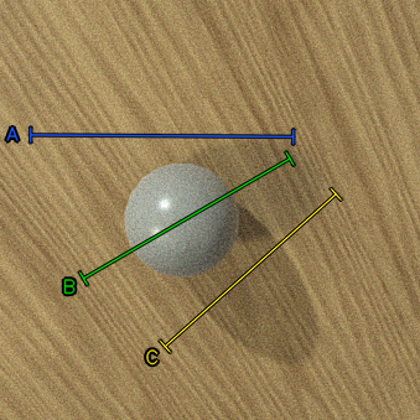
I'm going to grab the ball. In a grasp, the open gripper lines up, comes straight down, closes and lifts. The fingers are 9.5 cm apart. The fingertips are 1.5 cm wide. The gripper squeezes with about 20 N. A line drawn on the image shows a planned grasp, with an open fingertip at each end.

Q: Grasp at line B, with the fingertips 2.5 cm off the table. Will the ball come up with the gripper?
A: Yes
